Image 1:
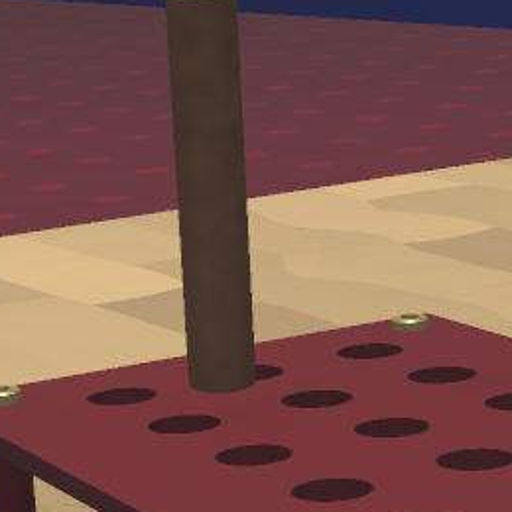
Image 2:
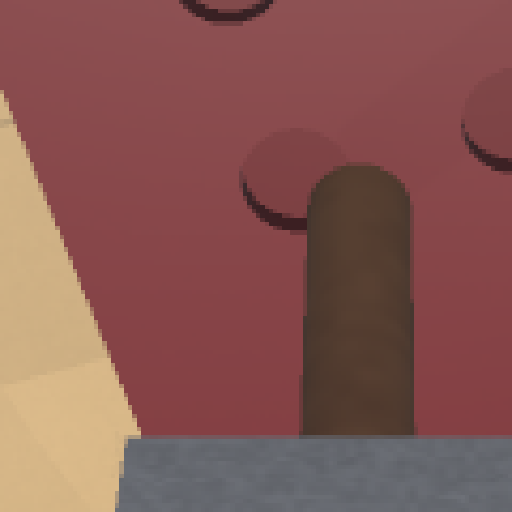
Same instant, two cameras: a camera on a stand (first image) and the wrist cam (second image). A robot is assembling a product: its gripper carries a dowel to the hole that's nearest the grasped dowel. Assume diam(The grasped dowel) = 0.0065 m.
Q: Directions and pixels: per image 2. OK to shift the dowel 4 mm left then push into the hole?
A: Not yet. Swing the dowel's back end 7 deg toward the camera, pivoting on its tip. Then make that move, and push it straight in.
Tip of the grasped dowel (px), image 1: [222, 381]
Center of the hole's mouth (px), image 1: [184, 424]
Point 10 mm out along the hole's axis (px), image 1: [176, 323]
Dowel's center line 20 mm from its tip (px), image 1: [211, 182]
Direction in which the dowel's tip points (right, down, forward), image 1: [0.04, 0.93, 0.37]
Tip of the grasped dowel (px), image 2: [359, 208]
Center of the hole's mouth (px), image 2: [297, 181]
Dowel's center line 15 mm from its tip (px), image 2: [358, 351]
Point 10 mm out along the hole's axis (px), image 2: [294, 253]
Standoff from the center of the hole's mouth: 4 mm
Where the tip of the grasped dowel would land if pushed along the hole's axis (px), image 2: [359, 181]
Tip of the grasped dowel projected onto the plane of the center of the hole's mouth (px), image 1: [225, 419]
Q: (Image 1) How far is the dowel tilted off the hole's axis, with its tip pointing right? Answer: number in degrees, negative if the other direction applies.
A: -1
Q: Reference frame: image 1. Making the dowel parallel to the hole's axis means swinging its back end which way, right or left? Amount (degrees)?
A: 1 deg left
